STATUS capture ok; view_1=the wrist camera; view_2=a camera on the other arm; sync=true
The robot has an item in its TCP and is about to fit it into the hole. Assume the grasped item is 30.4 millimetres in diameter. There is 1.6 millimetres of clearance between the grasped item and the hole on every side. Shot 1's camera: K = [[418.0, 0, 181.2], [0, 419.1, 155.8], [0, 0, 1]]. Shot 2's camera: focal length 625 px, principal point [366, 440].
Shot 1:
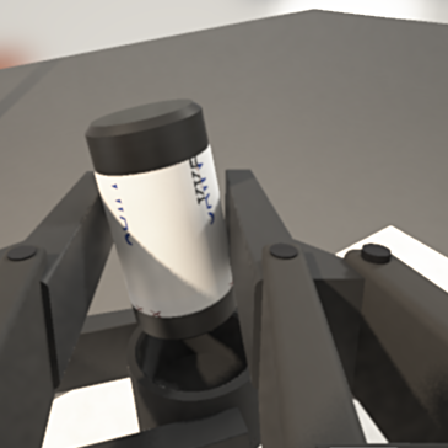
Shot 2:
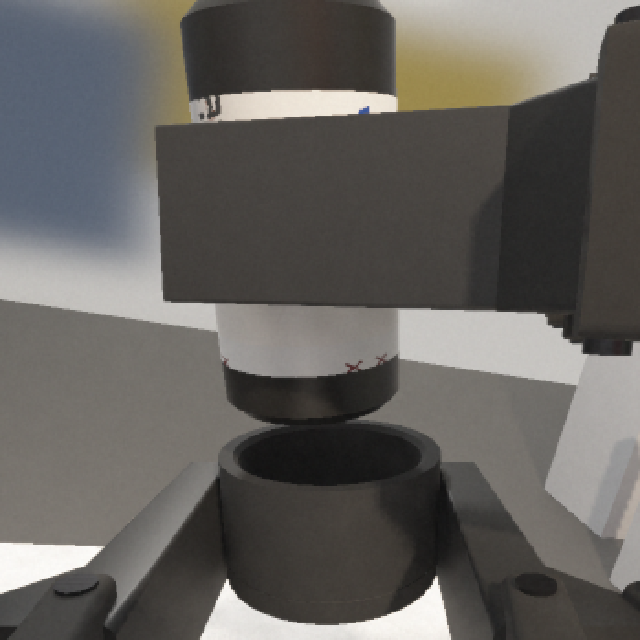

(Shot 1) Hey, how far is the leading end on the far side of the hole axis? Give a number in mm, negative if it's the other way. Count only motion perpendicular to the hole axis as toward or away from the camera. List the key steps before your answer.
Shot 1: leading end at [188, 307], hole at [195, 342]
Shot 2: leading end at [314, 398], hole at [330, 449]
Let g be the gap along the axis, d the offset away from shot 1's camera, and s the offset to the right in shot 1
s ≈ -1.0 mm
In shot 1 it looks 9.3 mm out along the axis: 0.77 g + 0.64 d = 9.3
In shot 2 it looks -2.7 mm across the axis (right is positive): -0.98 d + 0.22 s = -2.7
Solving: g = 10.0 mm, d = 2.5 mm
Final answer: 2.5
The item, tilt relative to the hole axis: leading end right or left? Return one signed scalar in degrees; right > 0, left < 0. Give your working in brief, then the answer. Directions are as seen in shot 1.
Leading end at [188, 307]
50 mm back along its center line: [149, 142]
If it were straight, that would be at [167, 140]
The difference has a component of 18.7 px left
At about 3.87 px/mm, that's 18.7 / 3.87 = 4.8 mm
Its back end leans asin(4.8 / 50) = 6° that way, so its leading end points right
Final answer: 6
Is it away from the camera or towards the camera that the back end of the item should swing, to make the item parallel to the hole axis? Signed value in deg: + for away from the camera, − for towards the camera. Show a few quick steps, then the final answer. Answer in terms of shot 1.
If it were straight, the item would be seen about 55° from end-on
It's seen about 56° from end-on
Its back end leans 56 - 55 = 1° away from the camera, so its leading end points towards the camera
Final answer: -1
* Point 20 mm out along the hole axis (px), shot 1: [188, 281]
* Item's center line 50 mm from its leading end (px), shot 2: [292, 76]
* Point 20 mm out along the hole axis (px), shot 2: [328, 340]
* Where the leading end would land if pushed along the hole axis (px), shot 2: [315, 450]
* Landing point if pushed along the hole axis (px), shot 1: [191, 336]
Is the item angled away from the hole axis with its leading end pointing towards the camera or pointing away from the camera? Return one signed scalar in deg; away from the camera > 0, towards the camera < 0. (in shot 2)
5
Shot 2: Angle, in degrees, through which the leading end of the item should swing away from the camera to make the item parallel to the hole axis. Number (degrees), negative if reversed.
-5
